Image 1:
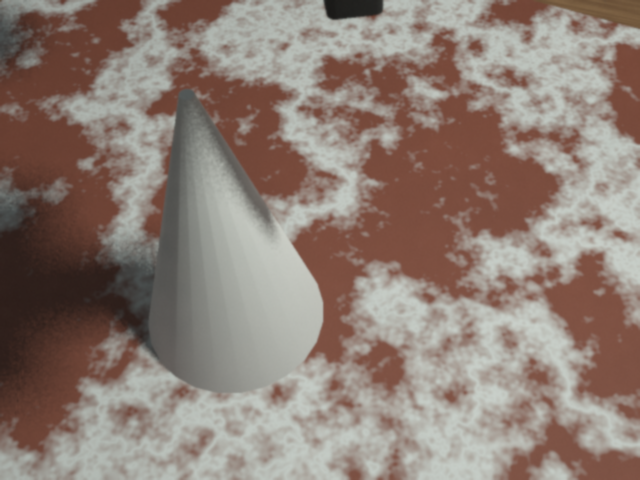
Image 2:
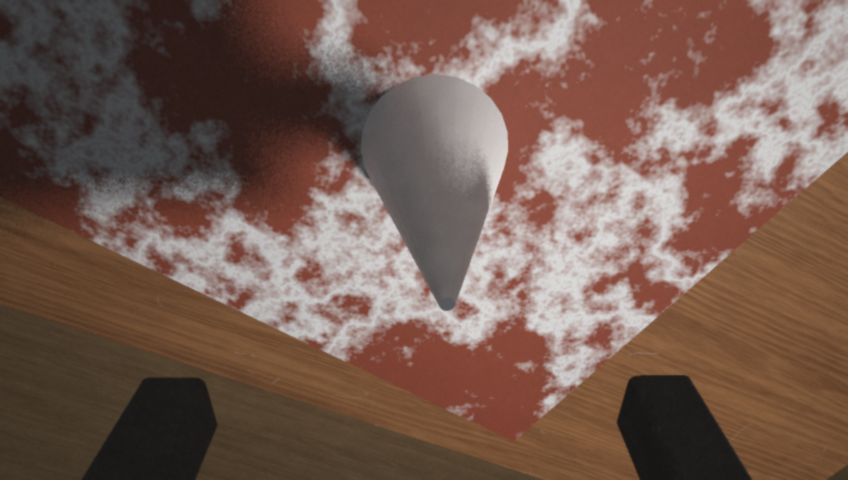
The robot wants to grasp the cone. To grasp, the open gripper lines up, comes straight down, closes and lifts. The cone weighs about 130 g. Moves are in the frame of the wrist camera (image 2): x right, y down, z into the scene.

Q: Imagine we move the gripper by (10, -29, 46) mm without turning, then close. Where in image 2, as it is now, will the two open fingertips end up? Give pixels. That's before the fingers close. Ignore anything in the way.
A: (303, 263) and (596, 262)

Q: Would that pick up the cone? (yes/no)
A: yes
